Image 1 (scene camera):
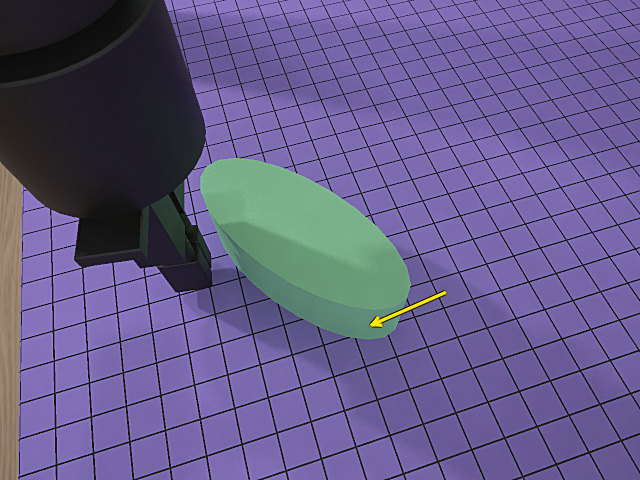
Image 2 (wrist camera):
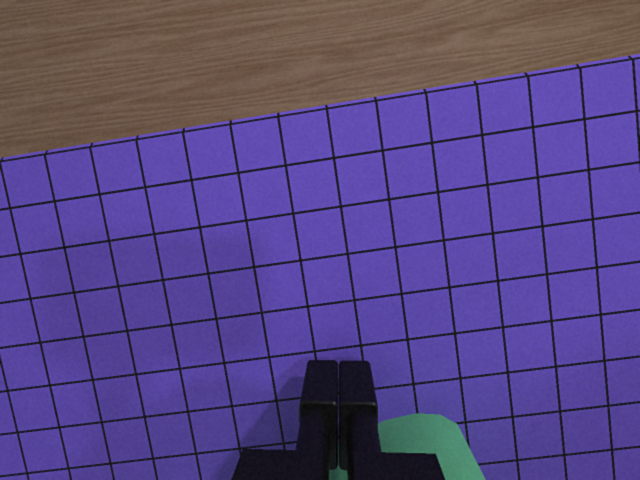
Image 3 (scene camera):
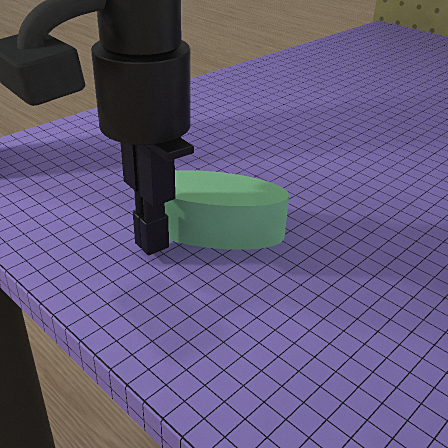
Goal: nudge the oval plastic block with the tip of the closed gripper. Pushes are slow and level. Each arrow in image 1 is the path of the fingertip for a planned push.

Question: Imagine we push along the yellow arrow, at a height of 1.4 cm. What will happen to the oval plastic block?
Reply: It slides, and turns clockwise by about 20° (seen from above).
